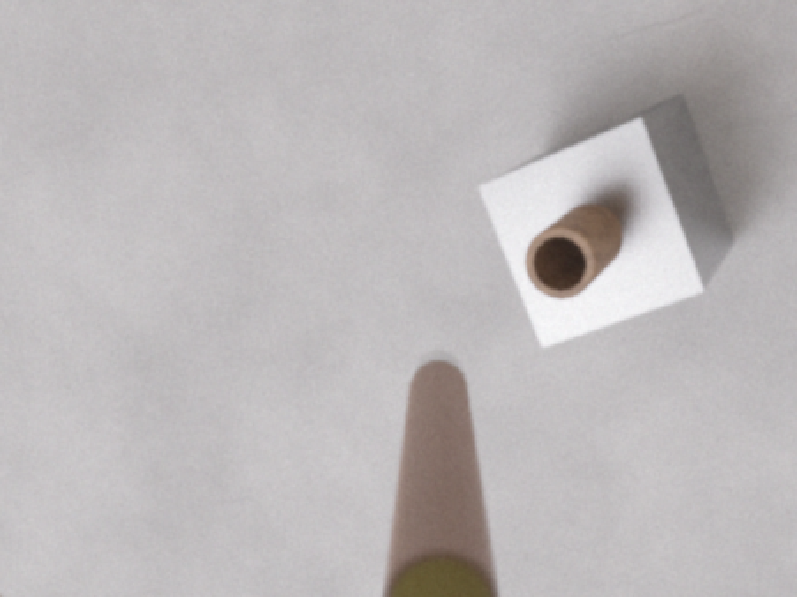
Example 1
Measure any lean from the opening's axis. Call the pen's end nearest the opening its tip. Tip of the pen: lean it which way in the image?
Right
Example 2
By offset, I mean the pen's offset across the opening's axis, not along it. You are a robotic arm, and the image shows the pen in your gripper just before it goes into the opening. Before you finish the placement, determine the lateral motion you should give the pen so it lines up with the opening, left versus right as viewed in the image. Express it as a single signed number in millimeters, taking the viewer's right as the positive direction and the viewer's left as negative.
-2 mm
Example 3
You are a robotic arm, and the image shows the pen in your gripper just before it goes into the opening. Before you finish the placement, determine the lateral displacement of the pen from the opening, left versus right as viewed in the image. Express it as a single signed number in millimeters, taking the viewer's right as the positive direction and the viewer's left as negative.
+2 mm
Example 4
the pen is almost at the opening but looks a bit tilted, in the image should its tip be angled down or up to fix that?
its tip should be angled up.
